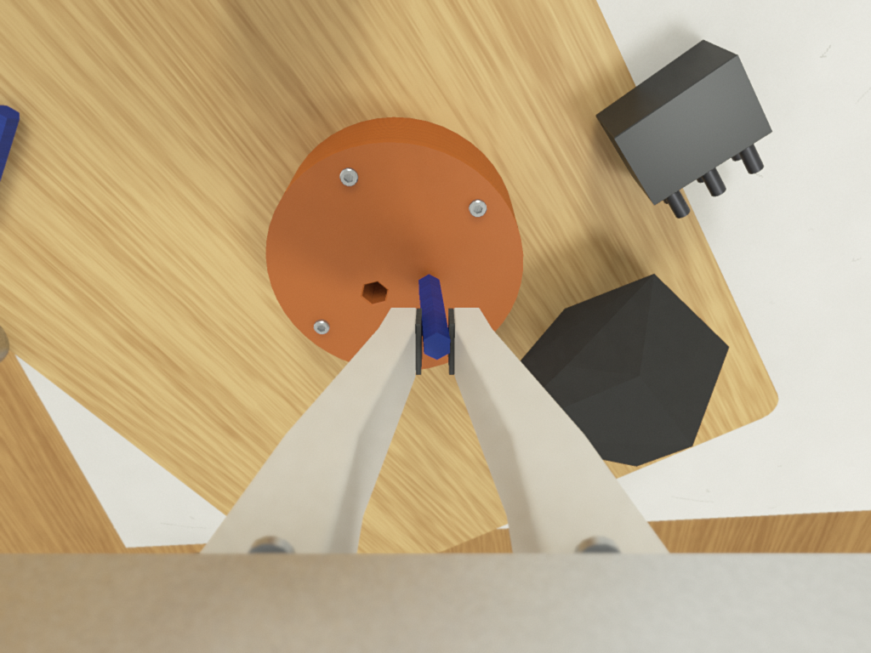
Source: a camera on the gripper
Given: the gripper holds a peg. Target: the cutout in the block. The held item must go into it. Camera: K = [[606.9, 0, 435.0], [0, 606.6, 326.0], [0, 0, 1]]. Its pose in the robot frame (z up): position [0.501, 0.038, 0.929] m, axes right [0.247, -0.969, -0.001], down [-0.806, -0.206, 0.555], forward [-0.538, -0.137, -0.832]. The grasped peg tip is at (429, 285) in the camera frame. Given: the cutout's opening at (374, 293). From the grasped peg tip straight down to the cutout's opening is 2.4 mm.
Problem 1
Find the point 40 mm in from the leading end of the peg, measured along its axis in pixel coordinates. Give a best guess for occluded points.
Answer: (435, 337)
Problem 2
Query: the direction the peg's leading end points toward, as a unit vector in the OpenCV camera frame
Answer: [-0.05, -0.40, 0.91]
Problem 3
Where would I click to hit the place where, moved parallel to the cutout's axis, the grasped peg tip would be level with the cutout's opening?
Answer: (429, 281)
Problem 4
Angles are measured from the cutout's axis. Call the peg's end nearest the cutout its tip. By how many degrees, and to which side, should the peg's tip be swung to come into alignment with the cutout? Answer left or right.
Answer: 2 degrees, right
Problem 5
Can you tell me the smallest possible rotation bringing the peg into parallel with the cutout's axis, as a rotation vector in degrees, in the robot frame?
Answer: [-1, -10, 0]
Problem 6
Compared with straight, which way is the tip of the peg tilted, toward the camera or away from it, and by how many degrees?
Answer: Away from the camera, 10°
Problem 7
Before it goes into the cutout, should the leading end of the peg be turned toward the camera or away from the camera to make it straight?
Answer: toward
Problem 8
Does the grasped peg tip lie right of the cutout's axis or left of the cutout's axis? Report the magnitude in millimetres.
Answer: right, 17.4 mm
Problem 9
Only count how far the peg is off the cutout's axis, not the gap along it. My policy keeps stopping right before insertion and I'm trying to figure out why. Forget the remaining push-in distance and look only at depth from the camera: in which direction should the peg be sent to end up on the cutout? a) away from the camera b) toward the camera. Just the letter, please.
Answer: a
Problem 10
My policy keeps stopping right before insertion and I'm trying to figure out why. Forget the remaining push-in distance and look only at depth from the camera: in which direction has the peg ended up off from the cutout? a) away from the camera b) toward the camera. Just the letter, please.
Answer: b
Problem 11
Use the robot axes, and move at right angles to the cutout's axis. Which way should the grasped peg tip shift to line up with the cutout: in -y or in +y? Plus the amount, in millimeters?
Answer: +y, 16.4 mm
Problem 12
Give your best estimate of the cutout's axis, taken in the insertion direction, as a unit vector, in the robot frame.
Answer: [0.00, 0.00, -1.00]
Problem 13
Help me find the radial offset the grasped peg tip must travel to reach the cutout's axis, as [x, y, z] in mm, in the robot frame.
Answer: [-8.8, 16.4, 0.0]
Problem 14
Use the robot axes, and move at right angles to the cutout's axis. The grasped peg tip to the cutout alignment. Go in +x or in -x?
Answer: -x
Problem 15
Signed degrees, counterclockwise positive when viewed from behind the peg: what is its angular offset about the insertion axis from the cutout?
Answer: +14
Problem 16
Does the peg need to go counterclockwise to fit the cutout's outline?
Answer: No
